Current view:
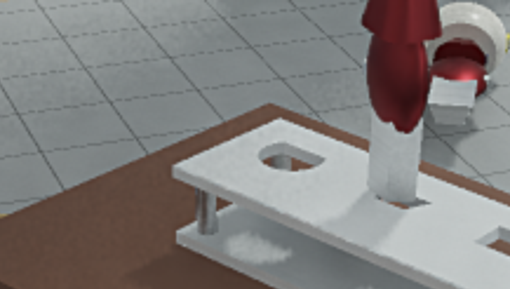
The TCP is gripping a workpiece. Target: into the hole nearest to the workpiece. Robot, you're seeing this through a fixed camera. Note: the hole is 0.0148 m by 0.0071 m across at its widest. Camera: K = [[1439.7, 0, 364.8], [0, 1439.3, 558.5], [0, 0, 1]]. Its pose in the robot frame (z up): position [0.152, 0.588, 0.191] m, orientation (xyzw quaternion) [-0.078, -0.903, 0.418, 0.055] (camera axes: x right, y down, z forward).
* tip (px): (387, 192)
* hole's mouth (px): (398, 198)
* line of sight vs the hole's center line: 64.0 degrees
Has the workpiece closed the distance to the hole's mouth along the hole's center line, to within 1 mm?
yes
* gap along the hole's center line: 0.4 mm
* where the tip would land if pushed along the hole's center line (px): (387, 193)
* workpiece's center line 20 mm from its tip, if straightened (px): (391, 110)
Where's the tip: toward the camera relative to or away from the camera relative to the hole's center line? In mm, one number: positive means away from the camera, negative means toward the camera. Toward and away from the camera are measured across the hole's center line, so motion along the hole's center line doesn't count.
2.2
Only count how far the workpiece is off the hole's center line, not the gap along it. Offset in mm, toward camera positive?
-2.2 mm
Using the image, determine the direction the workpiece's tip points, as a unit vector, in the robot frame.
[0.03, -0.03, -1.00]
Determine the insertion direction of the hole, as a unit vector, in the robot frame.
[0.00, 0.00, -1.00]
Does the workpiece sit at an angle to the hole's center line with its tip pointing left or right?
left
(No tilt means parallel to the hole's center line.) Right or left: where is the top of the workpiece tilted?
right
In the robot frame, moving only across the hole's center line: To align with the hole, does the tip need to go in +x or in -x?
-x
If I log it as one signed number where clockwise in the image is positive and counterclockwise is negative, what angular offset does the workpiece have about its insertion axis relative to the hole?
19.1°
